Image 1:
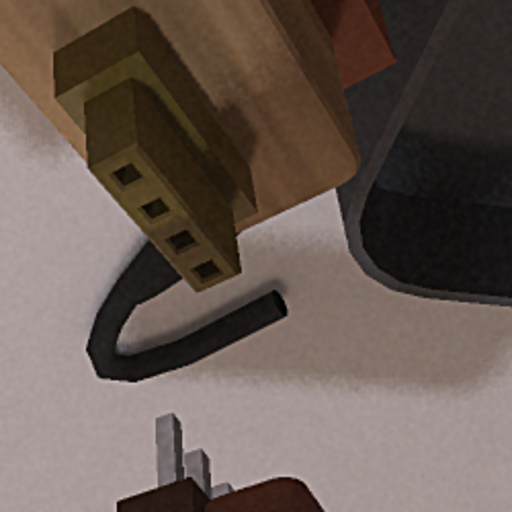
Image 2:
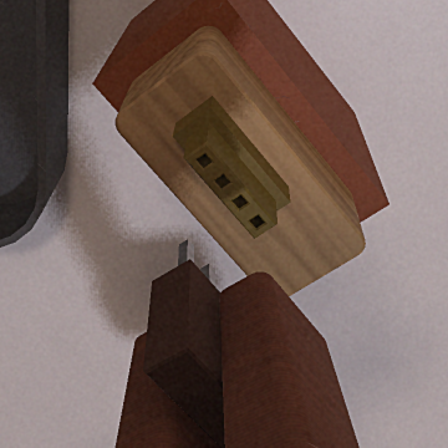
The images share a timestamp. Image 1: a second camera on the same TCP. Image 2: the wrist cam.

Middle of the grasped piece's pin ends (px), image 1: [210, 473]
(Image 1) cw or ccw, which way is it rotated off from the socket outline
cw
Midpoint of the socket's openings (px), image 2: [231, 192]
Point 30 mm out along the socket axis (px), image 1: [198, 492]
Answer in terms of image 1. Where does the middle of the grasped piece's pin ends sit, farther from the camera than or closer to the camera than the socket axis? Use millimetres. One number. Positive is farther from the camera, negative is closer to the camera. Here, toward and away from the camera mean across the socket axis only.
0.5
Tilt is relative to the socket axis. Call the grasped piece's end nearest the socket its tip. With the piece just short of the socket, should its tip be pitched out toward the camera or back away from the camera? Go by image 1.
Out toward the camera
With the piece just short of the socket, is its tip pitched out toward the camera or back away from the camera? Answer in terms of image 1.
Back away from the camera
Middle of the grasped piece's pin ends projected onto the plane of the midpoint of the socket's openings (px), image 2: [224, 191]
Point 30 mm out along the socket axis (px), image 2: [226, 291]
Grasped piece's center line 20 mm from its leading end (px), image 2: [221, 388]
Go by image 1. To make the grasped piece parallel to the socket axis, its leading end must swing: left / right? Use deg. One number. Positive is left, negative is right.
2
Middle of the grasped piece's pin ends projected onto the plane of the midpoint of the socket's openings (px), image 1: [181, 228]
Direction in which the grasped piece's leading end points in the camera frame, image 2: [0.05, -0.47, 0.88]
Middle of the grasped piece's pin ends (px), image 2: [218, 281]
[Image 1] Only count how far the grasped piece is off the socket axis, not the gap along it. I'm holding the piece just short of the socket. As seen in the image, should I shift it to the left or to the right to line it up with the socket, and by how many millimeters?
To the left, 1.2 mm
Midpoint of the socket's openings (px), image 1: [169, 226]
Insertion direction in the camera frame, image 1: [-0.05, -0.83, 0.56]
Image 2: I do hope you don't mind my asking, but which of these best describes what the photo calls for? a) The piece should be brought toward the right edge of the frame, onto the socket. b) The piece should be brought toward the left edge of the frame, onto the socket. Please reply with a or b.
a
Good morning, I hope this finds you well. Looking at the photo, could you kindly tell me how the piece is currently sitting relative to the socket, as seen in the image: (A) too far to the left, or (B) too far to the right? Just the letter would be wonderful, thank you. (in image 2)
A
